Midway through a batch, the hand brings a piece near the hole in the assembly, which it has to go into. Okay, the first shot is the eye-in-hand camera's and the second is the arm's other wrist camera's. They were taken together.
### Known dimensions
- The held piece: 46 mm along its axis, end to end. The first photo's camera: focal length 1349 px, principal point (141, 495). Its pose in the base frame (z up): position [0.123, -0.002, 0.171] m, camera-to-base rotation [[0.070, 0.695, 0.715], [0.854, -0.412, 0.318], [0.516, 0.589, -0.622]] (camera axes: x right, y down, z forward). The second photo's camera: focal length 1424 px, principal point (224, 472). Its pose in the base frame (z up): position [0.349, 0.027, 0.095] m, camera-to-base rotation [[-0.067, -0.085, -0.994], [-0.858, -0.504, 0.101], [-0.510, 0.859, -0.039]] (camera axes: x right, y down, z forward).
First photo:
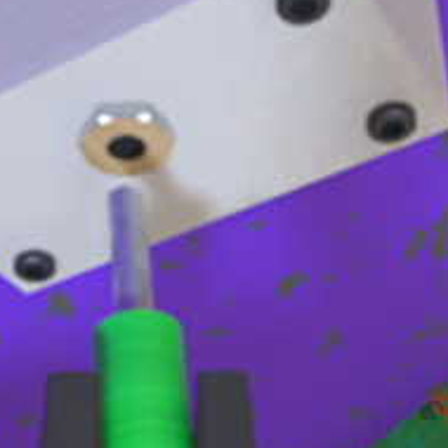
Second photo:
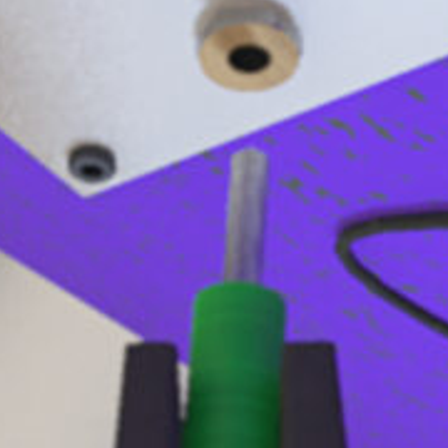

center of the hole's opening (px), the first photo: (126, 147)
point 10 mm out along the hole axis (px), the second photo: (248, 137)
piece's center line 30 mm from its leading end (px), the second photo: (232, 415)
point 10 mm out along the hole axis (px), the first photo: (128, 219)
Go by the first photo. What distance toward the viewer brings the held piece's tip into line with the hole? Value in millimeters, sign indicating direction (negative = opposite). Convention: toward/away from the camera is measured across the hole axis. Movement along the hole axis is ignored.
-4
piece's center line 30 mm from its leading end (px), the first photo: (145, 437)
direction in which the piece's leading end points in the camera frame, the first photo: [-0.07, -0.91, 0.42]
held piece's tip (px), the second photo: (251, 156)
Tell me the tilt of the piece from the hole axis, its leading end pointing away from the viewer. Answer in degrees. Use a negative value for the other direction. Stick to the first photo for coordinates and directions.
0
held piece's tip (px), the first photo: (124, 193)
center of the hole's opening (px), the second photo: (249, 58)
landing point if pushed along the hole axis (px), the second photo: (251, 84)
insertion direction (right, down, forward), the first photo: [-0.02, -0.91, 0.42]
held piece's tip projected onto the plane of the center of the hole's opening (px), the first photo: (123, 124)
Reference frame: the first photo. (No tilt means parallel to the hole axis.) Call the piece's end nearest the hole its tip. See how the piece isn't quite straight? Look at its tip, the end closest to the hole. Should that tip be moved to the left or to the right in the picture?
Right
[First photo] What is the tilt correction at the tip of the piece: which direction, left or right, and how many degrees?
Right, 3°
